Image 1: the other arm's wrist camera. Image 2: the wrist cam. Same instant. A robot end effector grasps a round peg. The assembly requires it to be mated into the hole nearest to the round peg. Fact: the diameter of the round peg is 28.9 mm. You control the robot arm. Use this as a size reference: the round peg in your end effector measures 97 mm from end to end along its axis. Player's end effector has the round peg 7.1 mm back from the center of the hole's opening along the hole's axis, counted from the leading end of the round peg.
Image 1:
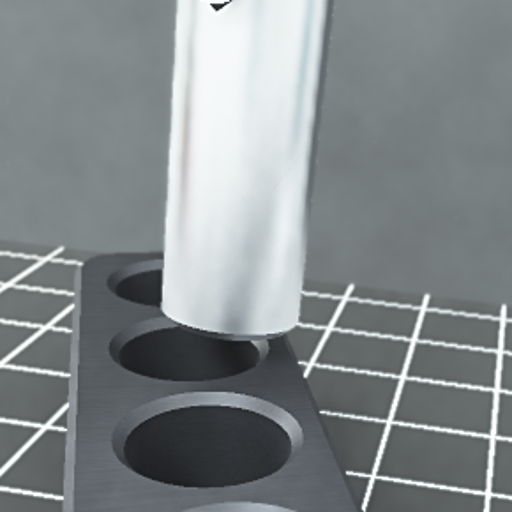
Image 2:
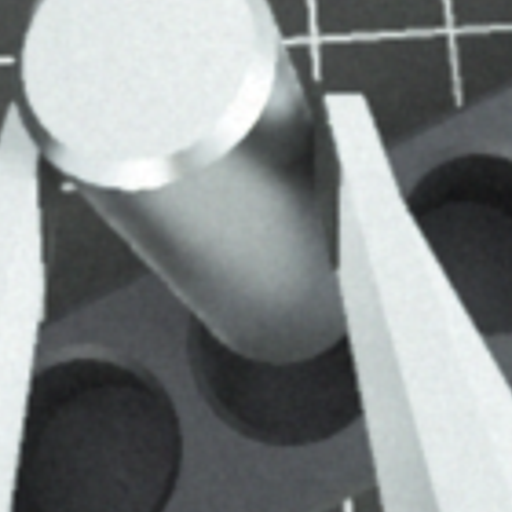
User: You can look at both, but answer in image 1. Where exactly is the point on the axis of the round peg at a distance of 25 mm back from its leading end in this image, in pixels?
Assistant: (240, 204)
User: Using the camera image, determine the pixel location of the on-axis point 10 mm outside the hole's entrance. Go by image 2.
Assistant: (285, 329)
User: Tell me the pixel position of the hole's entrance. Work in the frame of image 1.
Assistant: (190, 345)
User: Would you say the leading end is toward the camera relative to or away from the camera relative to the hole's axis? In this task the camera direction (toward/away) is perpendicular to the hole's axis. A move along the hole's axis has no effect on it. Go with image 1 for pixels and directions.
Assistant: Toward
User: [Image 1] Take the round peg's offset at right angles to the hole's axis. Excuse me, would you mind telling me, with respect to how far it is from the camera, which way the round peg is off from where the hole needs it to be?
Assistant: Too near the camera
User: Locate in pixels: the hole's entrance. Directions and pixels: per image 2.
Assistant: (287, 340)
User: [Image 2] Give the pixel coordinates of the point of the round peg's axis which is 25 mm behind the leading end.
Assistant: (256, 237)
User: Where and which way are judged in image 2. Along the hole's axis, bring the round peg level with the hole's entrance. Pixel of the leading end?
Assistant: (283, 286)
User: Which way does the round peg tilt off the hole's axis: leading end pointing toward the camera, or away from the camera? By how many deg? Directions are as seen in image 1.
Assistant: 6° toward
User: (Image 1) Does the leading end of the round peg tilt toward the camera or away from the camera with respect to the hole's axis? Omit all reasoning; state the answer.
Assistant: Toward
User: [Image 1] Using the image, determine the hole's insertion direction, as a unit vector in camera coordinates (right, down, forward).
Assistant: [-0.08, 0.87, 0.49]
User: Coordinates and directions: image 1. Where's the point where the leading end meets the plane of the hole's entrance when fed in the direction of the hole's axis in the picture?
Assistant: (230, 351)
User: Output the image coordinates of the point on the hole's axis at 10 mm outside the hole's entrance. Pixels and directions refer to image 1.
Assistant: (188, 303)
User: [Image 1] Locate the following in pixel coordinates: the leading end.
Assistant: (230, 321)
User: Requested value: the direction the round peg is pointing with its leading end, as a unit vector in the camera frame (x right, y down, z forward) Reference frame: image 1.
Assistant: [-0.14, 0.91, 0.39]
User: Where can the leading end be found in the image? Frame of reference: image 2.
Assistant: (282, 277)
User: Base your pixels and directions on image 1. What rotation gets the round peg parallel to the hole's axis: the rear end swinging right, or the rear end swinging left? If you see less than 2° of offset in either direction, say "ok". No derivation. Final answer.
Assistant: Left
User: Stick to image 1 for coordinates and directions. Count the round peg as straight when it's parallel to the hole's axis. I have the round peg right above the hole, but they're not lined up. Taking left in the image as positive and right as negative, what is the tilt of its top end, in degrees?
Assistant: -5°
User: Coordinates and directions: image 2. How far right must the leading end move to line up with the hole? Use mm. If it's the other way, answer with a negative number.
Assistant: 0.5
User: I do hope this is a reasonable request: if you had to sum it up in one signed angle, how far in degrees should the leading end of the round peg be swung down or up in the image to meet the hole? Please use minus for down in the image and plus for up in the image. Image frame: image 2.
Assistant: +2°
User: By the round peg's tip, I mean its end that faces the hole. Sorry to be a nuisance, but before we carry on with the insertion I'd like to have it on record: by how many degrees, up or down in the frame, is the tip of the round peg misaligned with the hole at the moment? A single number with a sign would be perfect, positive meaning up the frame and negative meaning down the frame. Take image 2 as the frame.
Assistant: -2°
